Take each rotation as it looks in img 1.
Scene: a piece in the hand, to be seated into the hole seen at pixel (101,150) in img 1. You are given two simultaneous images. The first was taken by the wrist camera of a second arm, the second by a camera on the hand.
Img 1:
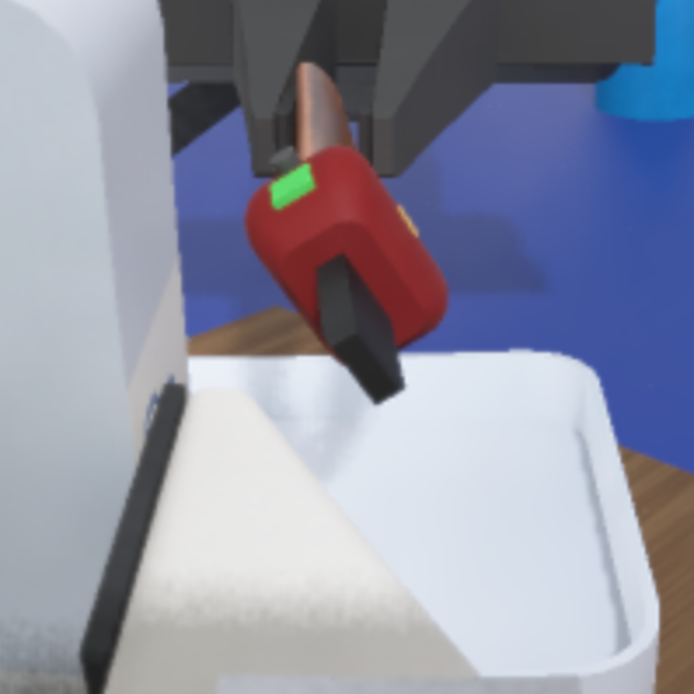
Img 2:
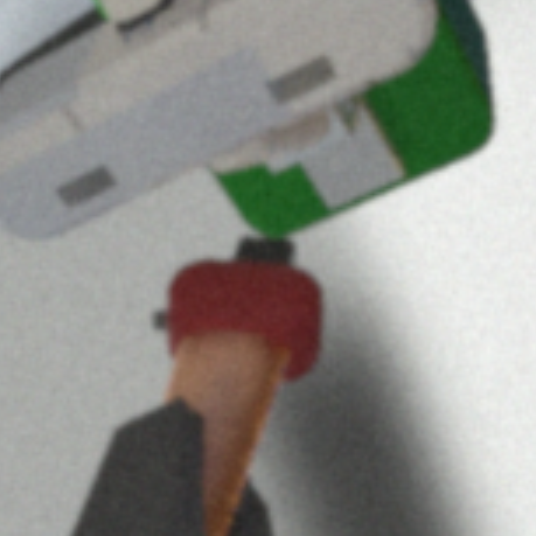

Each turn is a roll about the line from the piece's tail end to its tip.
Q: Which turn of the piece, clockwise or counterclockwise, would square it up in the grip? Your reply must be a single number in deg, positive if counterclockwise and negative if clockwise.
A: -31
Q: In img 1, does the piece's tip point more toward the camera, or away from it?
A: toward
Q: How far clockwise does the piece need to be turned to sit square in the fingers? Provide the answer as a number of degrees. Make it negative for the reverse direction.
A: 31
